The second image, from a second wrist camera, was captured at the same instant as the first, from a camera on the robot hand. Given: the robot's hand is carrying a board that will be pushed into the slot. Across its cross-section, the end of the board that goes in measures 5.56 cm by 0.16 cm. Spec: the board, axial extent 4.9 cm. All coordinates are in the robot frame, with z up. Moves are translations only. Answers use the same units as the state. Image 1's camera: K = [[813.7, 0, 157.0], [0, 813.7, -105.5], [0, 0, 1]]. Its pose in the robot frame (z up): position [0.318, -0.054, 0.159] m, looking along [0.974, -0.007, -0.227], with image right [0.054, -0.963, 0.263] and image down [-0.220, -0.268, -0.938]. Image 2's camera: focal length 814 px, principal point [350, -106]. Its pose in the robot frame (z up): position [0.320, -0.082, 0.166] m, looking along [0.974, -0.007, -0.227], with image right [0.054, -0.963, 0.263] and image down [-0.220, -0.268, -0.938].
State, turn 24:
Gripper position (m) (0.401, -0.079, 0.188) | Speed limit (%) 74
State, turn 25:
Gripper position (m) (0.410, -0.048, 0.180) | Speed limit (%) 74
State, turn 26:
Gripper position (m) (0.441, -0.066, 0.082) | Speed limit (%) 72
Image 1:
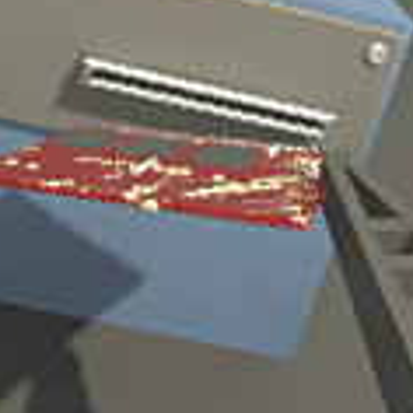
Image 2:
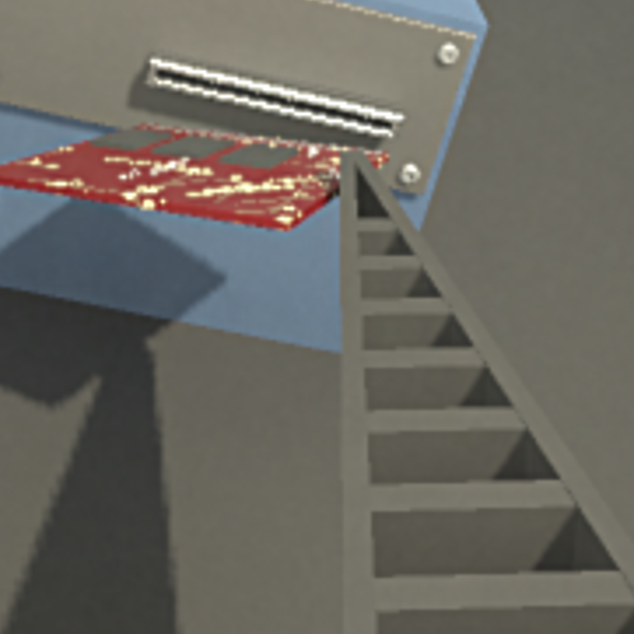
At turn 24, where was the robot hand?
(0.401, -0.079, 0.188)
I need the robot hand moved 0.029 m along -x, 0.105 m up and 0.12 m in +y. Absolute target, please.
(0.412, 0.054, 0.187)
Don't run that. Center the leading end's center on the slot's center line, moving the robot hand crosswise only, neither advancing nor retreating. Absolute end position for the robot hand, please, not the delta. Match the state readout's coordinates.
(0.441, -0.068, 0.080)
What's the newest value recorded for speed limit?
72%
